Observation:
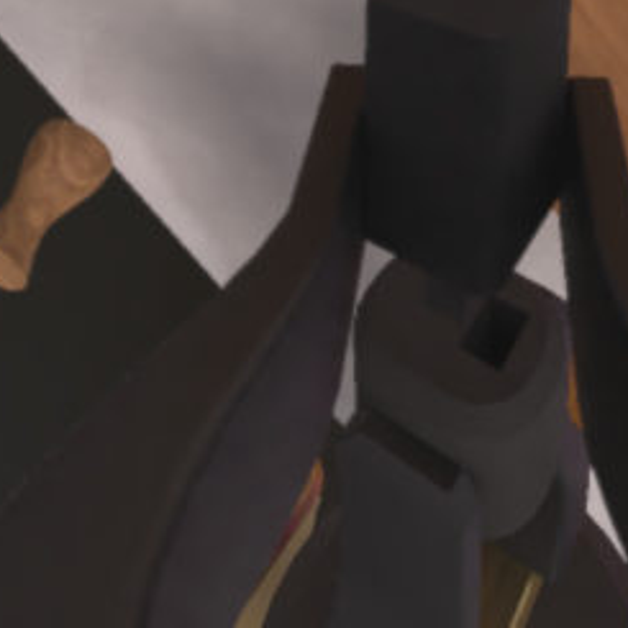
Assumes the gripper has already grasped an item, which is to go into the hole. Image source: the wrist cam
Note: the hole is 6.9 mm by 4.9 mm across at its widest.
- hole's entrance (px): [494, 330]
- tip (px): [461, 292]
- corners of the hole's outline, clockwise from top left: [489, 292], [530, 314], [500, 372], [457, 346]
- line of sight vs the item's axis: 44 degrees
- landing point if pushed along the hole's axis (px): [460, 432]
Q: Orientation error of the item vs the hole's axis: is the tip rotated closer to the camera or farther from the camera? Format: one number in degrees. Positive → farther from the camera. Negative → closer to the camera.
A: -6
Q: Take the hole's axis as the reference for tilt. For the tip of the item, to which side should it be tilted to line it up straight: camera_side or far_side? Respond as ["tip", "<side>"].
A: ["tip", "far_side"]
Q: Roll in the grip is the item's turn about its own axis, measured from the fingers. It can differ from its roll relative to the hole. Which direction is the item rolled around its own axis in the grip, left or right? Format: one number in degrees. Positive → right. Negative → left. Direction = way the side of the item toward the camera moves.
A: -28
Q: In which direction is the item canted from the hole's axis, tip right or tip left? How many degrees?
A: 1 degree left
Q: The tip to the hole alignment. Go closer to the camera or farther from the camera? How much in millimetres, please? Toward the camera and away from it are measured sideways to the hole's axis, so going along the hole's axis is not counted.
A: 9.8 mm farther
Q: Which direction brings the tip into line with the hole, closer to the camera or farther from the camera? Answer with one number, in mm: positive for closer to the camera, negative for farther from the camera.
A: -9.8
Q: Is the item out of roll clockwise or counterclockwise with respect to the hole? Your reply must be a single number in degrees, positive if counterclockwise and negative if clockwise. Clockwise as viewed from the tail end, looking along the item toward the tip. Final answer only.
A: 1
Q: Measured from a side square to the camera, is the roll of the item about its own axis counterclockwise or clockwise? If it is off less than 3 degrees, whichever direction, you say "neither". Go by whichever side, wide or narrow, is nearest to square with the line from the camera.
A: clockwise
